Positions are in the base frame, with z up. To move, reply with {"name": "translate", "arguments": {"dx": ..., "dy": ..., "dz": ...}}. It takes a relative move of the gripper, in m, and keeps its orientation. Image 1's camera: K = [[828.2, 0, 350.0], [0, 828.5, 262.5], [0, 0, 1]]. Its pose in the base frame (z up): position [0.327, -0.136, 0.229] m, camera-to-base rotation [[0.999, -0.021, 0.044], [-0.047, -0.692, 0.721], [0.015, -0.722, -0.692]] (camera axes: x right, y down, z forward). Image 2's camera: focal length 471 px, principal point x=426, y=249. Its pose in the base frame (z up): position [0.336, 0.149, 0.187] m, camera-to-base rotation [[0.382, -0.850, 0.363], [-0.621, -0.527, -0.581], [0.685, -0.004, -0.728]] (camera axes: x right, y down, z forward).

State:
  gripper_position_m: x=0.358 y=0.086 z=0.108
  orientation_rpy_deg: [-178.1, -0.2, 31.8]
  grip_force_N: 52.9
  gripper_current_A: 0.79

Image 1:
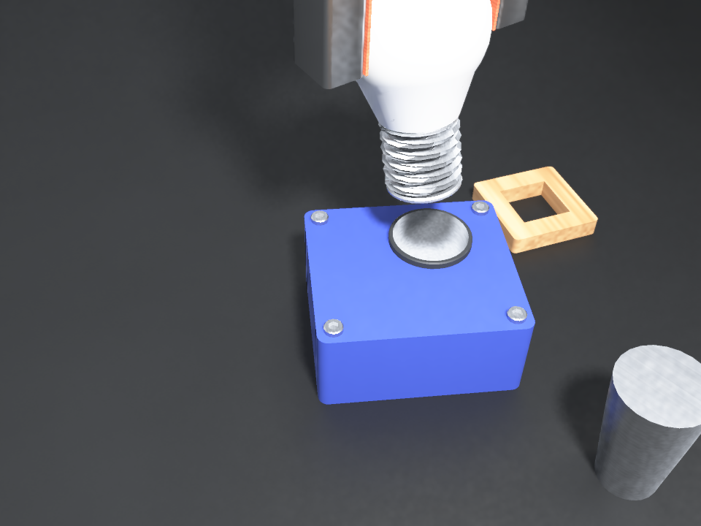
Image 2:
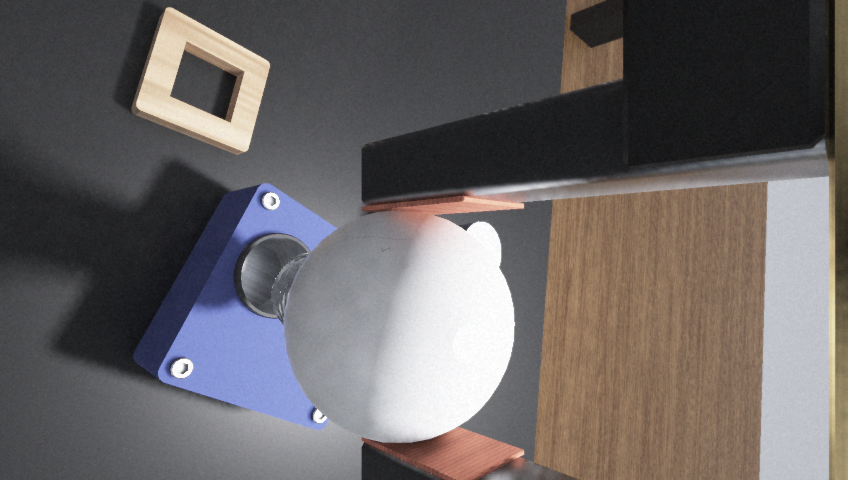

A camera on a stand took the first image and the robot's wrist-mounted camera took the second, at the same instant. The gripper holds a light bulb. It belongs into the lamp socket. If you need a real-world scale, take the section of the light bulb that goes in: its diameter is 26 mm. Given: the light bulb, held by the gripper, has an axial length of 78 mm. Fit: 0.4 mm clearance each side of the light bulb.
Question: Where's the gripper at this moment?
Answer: x=0.358 y=0.086 z=0.108

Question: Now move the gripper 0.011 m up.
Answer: {"name": "translate", "arguments": {"dx": 0.000, "dy": 0.000, "dz": 0.011}}

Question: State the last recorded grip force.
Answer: 52.9 N
